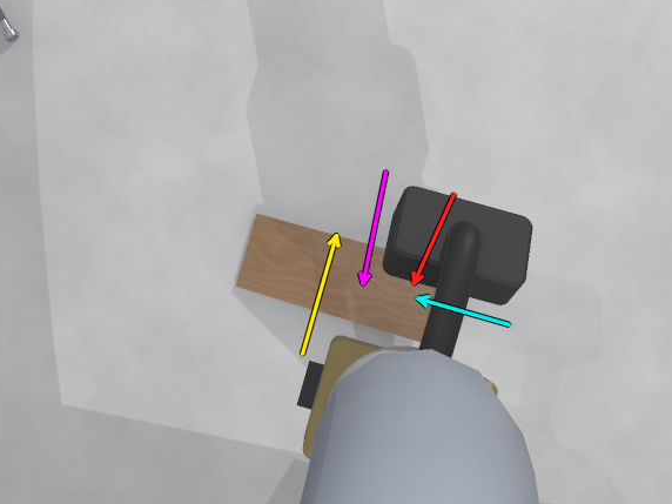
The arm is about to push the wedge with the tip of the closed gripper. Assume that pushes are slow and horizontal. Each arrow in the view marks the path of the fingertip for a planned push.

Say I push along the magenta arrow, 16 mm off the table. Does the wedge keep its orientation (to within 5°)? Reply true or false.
true
